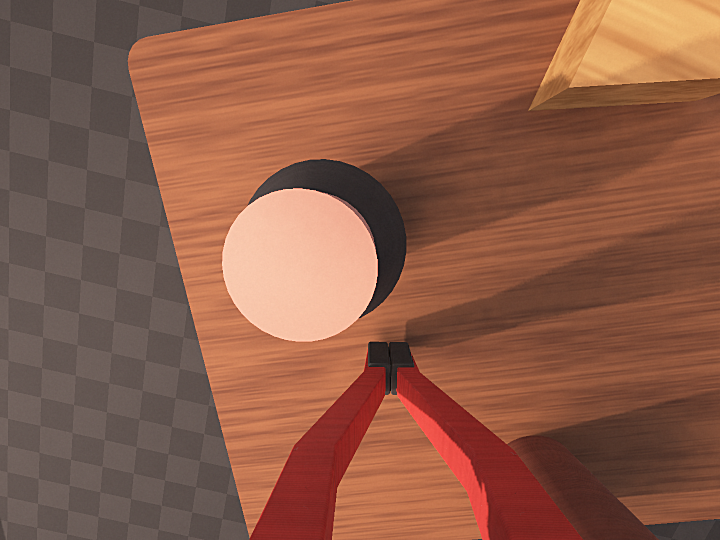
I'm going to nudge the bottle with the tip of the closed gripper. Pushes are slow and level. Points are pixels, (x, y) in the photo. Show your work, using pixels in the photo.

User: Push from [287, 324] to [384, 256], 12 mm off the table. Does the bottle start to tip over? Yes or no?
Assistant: Center of mass: [333, 236]
The push is 12 mm up, and the edge of the base is 22 mm past the center of mass.
Tipping takes table friction over about 1.8, and most tables have less.
Answer: No
